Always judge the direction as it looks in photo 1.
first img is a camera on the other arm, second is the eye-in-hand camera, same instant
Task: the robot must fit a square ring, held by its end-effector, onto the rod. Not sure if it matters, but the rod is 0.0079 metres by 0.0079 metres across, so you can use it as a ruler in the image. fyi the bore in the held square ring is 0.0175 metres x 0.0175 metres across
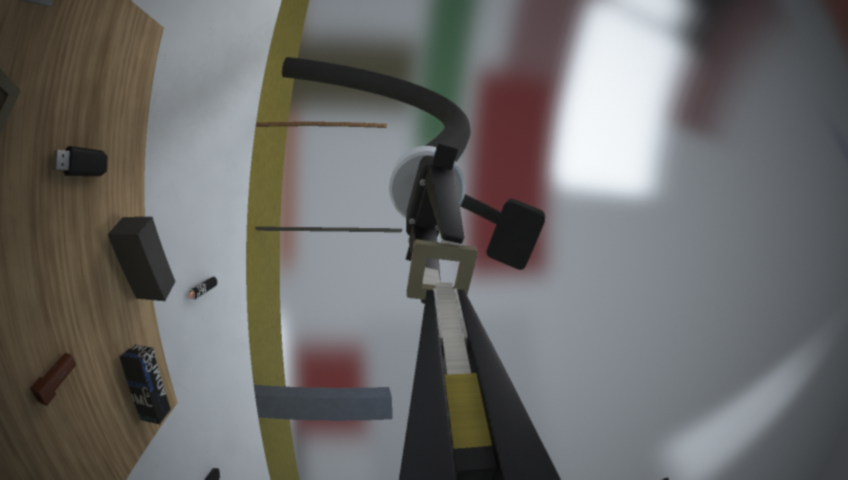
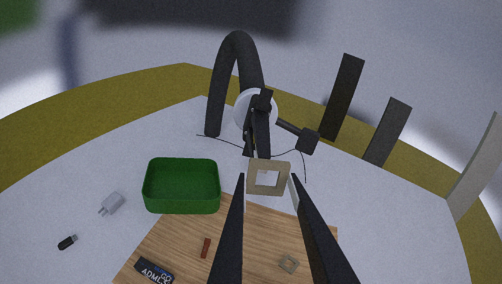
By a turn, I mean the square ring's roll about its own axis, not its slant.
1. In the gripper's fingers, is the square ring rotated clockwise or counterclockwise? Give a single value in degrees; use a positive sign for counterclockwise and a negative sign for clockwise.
6
